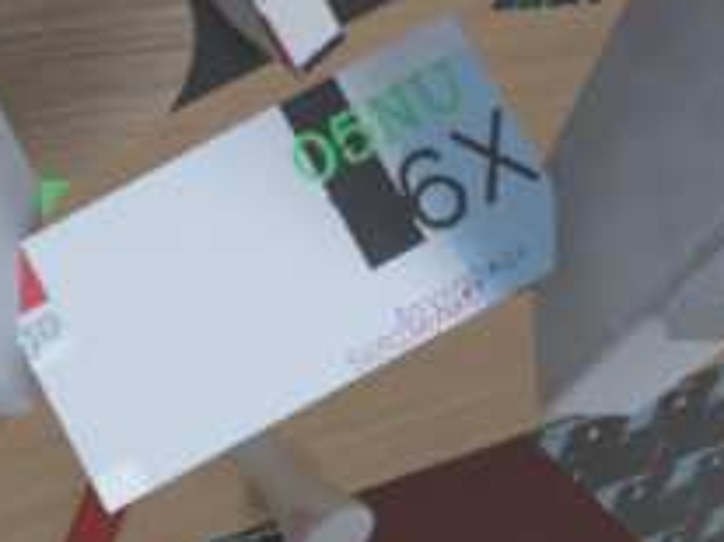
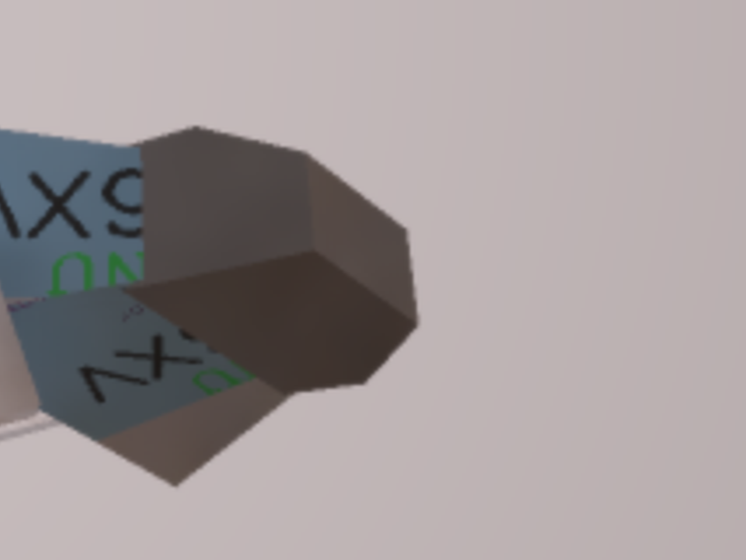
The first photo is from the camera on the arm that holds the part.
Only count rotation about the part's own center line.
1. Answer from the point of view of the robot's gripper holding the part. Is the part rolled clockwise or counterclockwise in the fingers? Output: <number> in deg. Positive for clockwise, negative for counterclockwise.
-29
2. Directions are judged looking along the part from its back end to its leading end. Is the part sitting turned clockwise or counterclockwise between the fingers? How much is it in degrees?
Counterclockwise, 29°
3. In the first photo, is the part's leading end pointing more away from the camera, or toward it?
Away
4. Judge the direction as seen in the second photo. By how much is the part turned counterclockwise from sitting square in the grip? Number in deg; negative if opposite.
-29
